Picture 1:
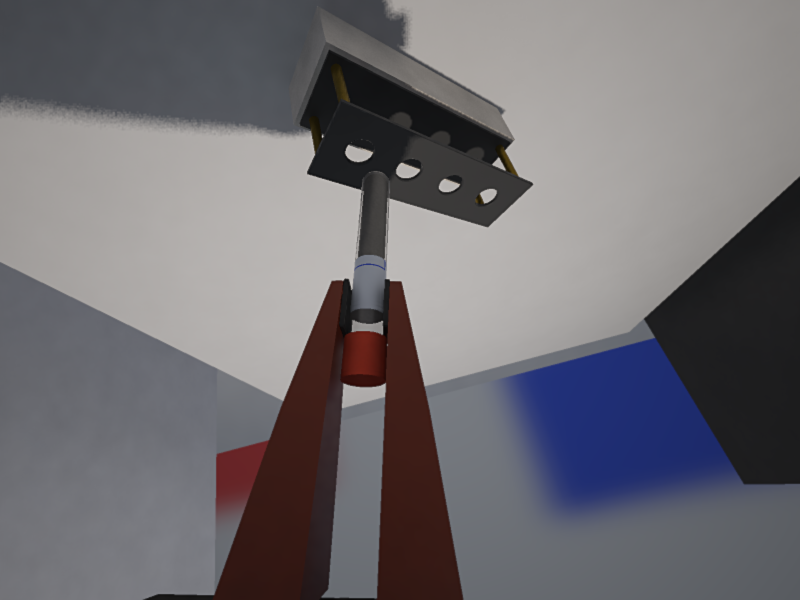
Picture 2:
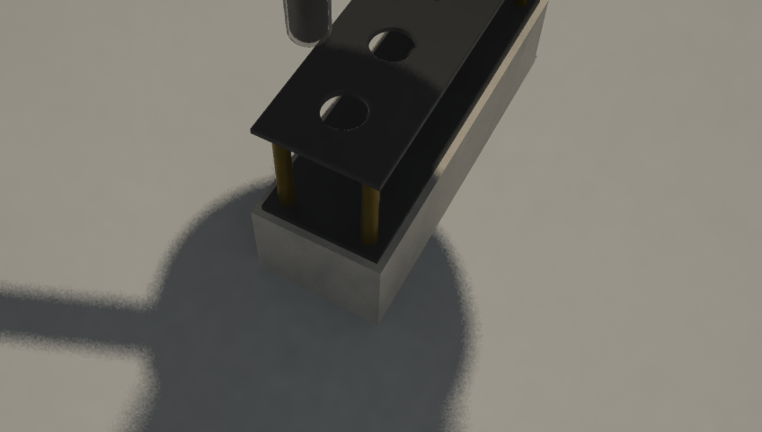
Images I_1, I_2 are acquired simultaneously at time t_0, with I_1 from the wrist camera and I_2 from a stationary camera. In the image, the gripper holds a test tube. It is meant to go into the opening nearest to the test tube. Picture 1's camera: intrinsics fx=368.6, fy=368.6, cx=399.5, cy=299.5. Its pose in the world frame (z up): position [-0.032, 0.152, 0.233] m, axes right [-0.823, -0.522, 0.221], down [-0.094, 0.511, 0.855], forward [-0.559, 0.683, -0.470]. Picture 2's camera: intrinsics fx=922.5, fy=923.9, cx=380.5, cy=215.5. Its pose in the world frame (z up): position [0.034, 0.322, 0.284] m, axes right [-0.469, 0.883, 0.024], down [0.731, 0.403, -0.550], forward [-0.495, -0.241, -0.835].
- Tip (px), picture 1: (376, 180)
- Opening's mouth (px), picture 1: (360, 152)
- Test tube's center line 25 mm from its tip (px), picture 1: (373, 229)
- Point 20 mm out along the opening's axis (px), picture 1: (368, 184)
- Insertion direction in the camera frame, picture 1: [-0.22, -0.85, 0.47]
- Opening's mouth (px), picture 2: (344, 109)
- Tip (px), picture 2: (309, 29)
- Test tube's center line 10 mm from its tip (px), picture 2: (307, 6)
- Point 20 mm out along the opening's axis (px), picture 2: (343, 57)
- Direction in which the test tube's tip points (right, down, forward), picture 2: [-0.04, 0.34, 0.94]
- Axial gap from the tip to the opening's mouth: 27.6 mm
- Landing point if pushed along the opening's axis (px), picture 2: (313, 103)
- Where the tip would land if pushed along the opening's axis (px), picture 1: (364, 136)

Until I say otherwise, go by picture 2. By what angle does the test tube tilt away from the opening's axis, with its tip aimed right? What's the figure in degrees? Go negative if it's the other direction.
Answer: 0

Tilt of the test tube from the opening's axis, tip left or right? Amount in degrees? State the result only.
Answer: 0°

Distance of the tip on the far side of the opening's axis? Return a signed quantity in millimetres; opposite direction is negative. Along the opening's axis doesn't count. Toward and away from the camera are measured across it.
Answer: 2.4

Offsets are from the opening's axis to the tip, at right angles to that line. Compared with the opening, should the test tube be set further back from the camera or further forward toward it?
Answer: Further forward

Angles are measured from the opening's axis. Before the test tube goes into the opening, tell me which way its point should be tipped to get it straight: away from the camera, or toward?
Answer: Toward

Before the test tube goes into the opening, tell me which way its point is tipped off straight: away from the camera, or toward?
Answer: Away

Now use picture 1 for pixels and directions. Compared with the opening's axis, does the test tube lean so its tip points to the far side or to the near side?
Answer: Far side
